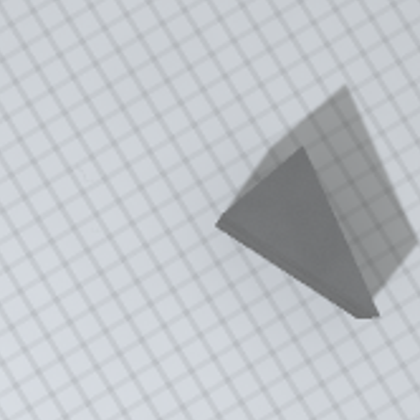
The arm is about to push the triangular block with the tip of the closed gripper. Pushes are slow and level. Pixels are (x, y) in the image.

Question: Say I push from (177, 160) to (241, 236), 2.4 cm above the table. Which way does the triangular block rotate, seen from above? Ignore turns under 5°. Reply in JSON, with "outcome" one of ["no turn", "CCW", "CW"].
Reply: {"outcome": "CCW"}
